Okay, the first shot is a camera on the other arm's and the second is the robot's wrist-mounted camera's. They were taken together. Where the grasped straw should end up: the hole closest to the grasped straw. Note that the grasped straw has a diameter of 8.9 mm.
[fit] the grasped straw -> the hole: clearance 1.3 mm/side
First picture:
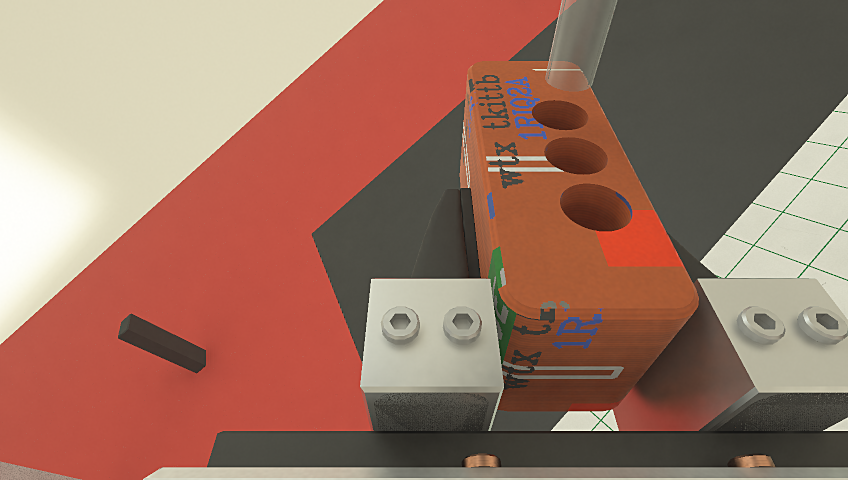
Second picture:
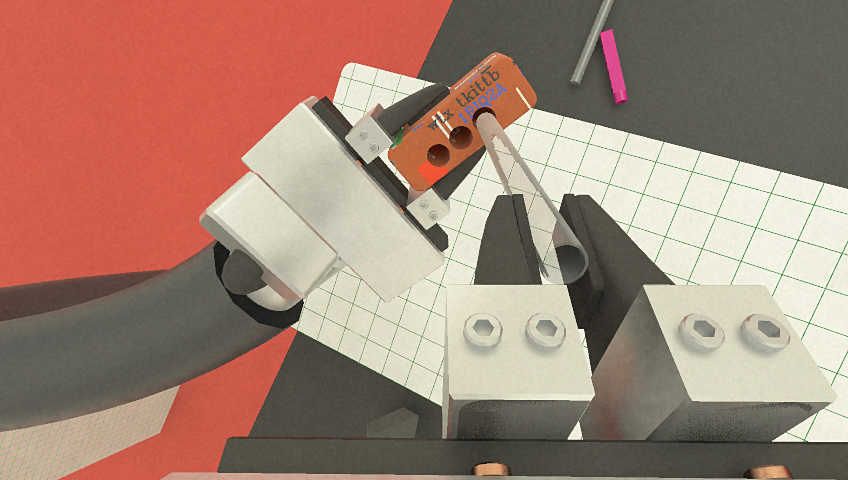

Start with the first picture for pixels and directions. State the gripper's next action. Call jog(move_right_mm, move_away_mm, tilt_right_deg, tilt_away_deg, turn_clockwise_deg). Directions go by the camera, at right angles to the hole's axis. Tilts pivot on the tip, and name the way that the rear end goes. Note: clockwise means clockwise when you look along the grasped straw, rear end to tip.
jog(0.0, 0.0, 0, 0, 0)
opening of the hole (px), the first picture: (559, 114)
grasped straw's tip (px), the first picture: (568, 79)
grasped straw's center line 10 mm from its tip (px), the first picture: (582, 26)
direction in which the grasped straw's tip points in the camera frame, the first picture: [0.00, 0.68, 0.73]
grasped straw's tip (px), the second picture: (486, 122)
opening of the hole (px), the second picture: (484, 119)
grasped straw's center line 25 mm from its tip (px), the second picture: (492, 134)
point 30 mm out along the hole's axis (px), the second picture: (491, 133)
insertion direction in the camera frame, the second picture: [0.02, -0.44, 0.90]
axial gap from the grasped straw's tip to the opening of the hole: 7.6 mm
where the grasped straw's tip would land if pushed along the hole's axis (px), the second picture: (484, 119)
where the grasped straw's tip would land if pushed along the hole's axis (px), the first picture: (559, 114)
